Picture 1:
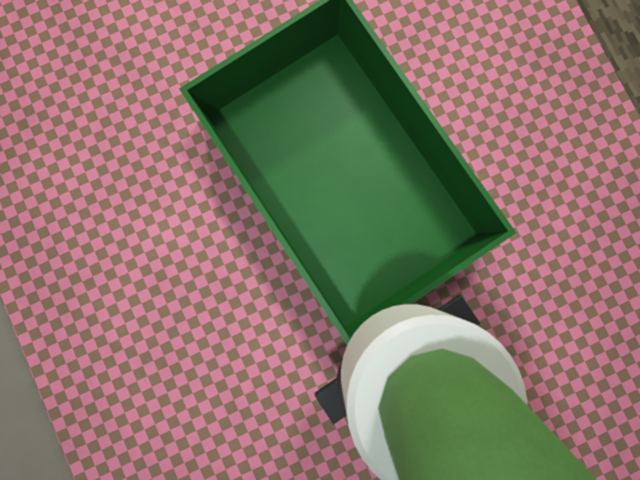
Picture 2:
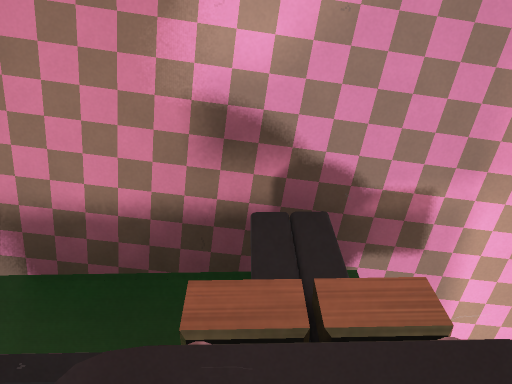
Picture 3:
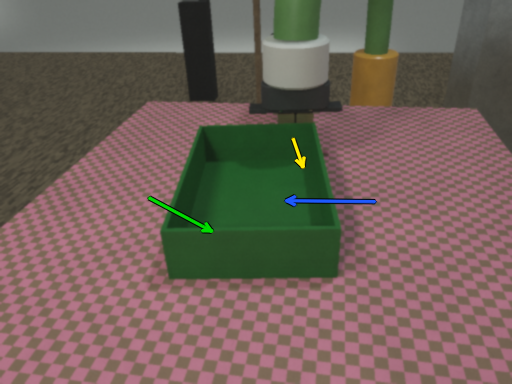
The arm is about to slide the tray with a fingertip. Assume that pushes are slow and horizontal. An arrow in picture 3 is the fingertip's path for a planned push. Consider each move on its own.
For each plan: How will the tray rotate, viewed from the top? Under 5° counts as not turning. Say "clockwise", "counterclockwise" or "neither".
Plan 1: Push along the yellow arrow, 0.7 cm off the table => clockwise
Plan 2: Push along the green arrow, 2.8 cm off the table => counterclockwise
